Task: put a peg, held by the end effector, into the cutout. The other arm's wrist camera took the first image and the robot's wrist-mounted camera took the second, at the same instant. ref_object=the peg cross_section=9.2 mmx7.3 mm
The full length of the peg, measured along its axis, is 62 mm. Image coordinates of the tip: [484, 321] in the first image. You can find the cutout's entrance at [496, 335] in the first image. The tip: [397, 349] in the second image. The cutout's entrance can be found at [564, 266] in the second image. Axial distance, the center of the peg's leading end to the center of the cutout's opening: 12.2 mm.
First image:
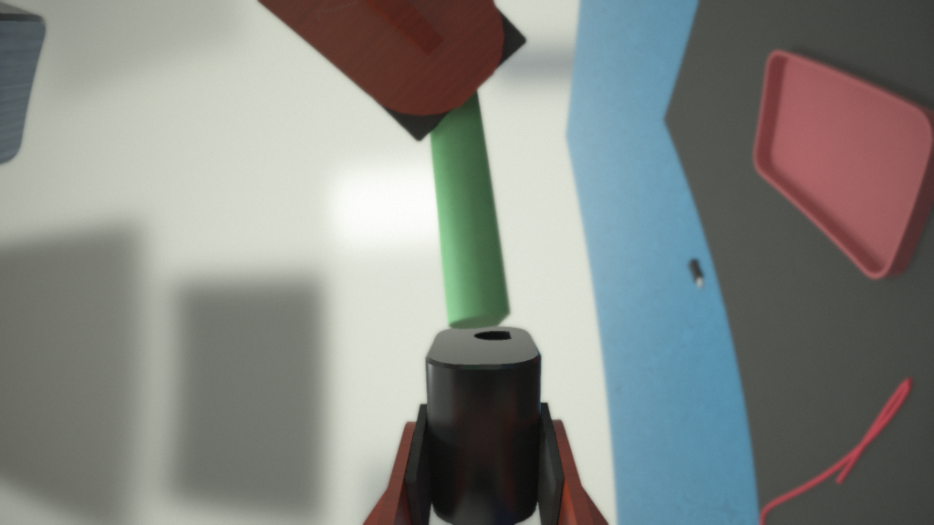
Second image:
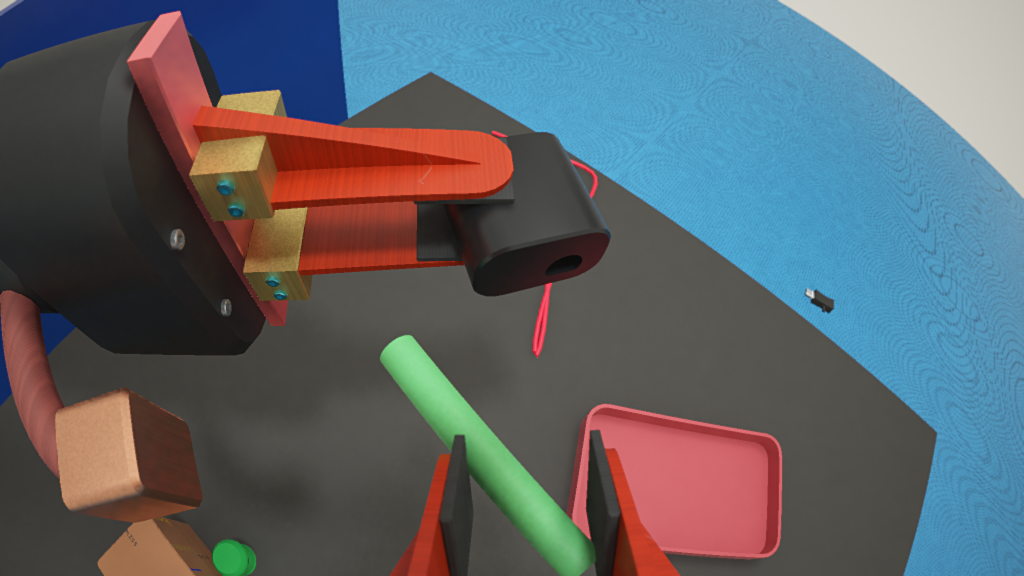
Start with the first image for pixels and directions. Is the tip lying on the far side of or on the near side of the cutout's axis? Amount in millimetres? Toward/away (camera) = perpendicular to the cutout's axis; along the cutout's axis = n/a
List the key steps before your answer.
The first image: tip at [484, 321], cutout at [496, 335]
The second image: tip at [397, 349], cutout at [564, 266]
Let g be the gap along the axis, d the offset away from the first image's camera, and s the offset to the right in the first image
s ≈ -1.9 mm
In the first image it looks 1.7 mm out along the axis: 0.98 g + 0.21 d = 1.7
In the second image it looks -41.7 mm across the axis (right is positive): 0.9 d - 0.43 s = -41.7
Solving: g = 11.9 mm, d = -47.2 mm
Final answer: Near side, 47.2 mm
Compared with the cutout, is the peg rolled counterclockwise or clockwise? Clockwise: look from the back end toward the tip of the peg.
Counterclockwise
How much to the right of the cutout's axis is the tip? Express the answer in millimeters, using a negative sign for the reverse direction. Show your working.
Tip at [484, 321], cutout at [496, 335]
Gap along the axis ≈ 12.2 mm
Pushed straight in, it lands at [485, 411]
Its miss has a component of 10.6 px left
Scale that way ≈ 5.52 px/mm
Offset = 10.6 / 5.52 = 1.9 mm
Final answer: -1.9
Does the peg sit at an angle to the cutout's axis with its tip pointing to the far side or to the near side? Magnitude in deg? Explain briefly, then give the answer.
If it were straight, the peg would be seen about 79° from end-on
It's seen about 100° from end-on
Its back end leans 100 - 79 = 21° to the far side, so its tip points to the near side
Final answer: Near side, 21°
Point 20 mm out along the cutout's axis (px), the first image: [495, 249]
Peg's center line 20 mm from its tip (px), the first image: [466, 180]
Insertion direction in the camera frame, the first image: [0.02, 1.00, 0.06]
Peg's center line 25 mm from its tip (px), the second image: [464, 433]
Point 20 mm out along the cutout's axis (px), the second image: [593, 333]
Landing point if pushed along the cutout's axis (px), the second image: [385, 304]
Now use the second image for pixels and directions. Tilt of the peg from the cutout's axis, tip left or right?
Left
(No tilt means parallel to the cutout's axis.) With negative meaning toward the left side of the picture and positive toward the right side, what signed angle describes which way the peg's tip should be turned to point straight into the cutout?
+21°
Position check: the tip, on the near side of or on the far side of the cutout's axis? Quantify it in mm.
Near side, 13.9 mm
